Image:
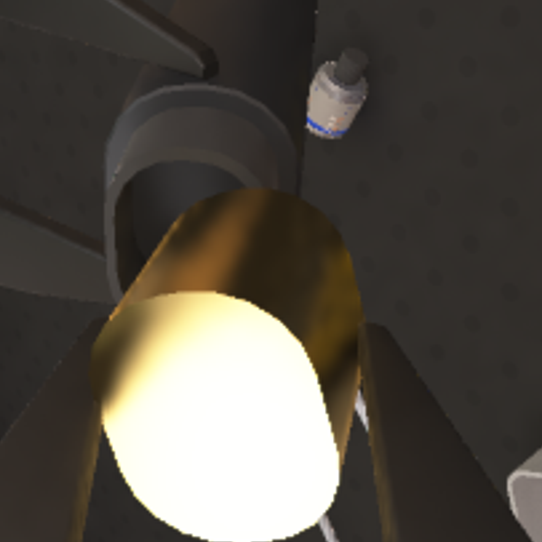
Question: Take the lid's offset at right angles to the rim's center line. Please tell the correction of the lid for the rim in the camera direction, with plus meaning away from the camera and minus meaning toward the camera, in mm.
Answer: -3.3 mm

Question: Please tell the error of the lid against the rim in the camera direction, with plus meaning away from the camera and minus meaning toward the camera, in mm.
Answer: +3.3 mm

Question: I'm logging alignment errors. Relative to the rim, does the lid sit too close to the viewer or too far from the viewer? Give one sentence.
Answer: It sits too far from the viewer.

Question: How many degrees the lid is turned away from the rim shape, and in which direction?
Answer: 18° counterclockwise

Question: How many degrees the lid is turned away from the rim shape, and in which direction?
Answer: 18° counterclockwise

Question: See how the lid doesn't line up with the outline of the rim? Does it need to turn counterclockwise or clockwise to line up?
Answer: clockwise

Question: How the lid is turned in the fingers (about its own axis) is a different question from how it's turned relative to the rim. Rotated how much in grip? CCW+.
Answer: +17°

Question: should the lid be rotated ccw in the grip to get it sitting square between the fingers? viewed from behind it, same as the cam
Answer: no

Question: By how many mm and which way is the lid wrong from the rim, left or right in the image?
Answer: 12.8 mm right

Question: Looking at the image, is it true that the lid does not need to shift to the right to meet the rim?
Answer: Yes

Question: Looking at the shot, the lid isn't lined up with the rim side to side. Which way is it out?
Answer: Right

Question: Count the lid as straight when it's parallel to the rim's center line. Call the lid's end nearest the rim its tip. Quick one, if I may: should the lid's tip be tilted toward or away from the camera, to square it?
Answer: Toward

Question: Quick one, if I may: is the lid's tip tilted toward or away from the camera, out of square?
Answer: Away

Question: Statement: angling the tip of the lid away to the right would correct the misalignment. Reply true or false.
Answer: false

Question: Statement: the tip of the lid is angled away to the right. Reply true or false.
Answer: true

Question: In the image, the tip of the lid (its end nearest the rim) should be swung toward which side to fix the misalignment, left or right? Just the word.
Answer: left
